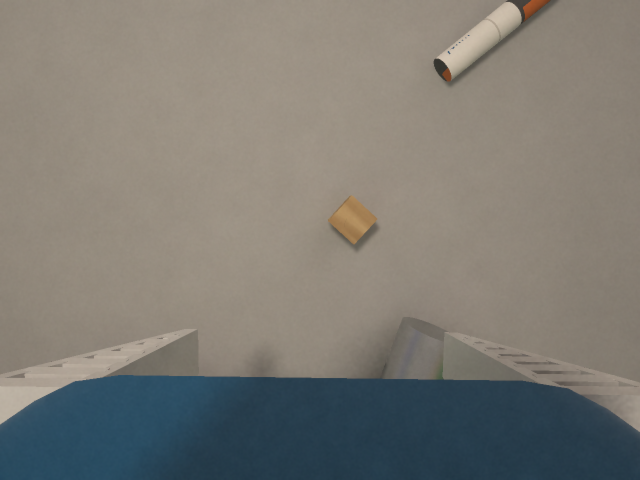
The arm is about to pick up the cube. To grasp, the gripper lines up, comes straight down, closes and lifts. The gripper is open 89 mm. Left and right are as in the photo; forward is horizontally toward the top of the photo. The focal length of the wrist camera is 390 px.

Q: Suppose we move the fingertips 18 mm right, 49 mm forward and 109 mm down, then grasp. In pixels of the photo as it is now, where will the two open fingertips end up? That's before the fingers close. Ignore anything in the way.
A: (280, 211) and (421, 212)

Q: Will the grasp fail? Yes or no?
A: No

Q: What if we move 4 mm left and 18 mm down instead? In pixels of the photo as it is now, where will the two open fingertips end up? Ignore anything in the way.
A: (203, 335) and (421, 338)

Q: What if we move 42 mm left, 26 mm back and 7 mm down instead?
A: (98, 409) and (328, 413)

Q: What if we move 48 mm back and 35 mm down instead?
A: (225, 421) and (416, 424)

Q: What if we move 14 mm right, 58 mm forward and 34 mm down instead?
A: (250, 192) and (454, 194)

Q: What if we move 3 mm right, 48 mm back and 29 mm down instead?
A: (228, 431) and (426, 434)

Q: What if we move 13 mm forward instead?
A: (197, 316) and (444, 319)

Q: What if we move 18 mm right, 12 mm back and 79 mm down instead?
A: (275, 318) and (432, 321)

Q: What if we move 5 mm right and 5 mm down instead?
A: (216, 345) and (454, 348)
